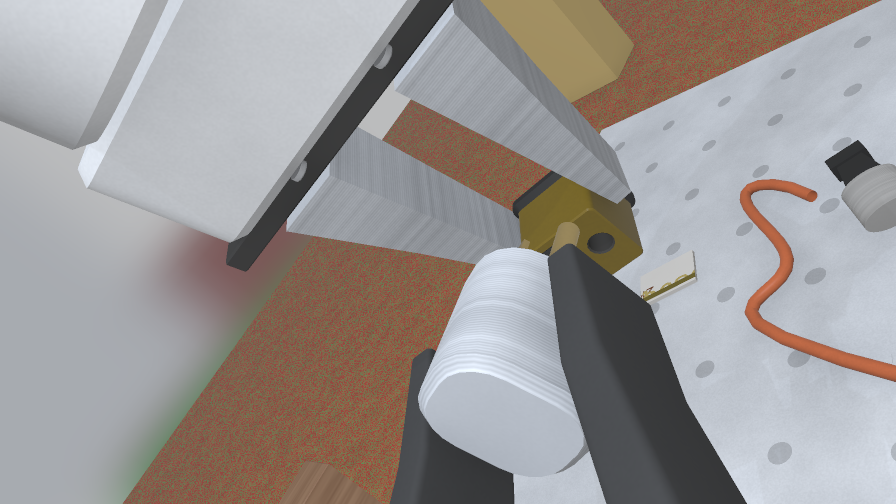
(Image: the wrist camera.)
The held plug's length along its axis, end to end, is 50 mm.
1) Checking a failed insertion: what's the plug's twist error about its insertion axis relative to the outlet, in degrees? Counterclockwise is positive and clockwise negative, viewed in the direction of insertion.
20°
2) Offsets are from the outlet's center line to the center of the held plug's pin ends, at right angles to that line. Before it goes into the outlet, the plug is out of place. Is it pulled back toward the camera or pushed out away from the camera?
Pulled back
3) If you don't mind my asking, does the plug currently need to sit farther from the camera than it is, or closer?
farther
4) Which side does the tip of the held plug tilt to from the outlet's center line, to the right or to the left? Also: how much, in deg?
Right, 16°
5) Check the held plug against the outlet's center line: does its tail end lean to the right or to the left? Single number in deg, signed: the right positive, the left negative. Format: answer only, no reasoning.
-16
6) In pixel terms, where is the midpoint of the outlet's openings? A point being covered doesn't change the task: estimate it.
(582,256)
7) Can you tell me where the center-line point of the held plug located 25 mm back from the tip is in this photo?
(532,325)
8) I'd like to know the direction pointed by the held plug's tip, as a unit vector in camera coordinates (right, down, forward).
[0.29, -0.63, 0.72]
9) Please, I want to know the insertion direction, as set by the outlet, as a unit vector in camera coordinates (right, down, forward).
[0.02, -0.65, 0.76]
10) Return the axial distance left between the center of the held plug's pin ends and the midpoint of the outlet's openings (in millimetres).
12.8 mm
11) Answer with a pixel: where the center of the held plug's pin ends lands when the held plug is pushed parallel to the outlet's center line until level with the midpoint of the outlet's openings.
(551,211)
